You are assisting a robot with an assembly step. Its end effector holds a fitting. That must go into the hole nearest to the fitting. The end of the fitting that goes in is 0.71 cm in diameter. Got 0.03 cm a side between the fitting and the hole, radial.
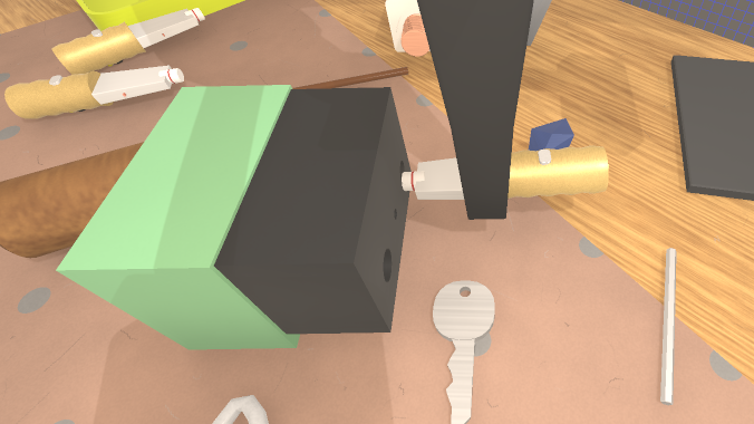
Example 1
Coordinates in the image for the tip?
[404, 181]

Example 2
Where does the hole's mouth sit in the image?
[402, 170]

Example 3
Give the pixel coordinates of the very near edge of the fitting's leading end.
[401, 181]

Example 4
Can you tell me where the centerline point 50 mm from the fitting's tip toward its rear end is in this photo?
[540, 173]

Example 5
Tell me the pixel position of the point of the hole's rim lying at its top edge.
[402, 160]

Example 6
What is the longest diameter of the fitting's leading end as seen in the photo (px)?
19 px

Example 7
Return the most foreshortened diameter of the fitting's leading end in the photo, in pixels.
5 px

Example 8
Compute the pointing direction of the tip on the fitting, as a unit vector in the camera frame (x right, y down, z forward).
[-1.00, 0.06, 0.04]

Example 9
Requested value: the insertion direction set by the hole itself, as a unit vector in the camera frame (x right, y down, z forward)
[-1.00, 0.02, 0.01]

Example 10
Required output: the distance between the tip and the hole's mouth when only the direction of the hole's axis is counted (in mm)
0.3 mm

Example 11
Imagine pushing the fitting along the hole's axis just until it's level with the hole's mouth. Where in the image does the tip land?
[403, 181]

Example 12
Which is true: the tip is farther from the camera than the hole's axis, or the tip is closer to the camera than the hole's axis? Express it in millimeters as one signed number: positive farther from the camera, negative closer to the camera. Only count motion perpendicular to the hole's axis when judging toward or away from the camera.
0.9

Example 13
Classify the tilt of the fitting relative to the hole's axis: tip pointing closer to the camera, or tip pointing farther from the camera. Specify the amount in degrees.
farther, 2°

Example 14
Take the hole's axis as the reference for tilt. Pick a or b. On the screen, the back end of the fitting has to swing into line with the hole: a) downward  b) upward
a

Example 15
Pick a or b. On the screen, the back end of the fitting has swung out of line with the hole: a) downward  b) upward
b

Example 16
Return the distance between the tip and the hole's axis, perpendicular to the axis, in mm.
4.1 mm
